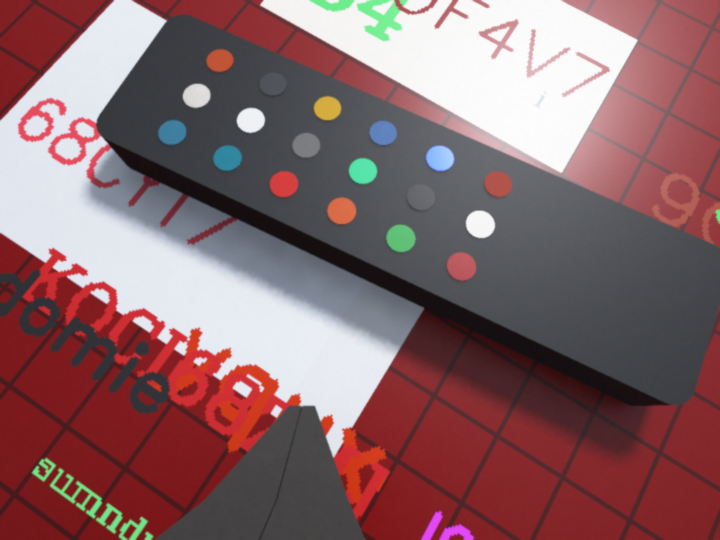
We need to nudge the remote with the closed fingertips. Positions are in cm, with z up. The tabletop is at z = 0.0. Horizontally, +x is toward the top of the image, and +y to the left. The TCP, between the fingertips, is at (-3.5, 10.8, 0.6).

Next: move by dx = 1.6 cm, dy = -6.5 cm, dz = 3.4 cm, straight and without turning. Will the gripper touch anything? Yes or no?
No

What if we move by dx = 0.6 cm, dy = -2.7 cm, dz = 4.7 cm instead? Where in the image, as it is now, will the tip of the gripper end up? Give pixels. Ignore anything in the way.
(454, 413)

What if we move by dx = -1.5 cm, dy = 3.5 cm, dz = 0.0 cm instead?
(148, 506)

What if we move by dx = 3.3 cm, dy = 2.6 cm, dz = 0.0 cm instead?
(201, 303)
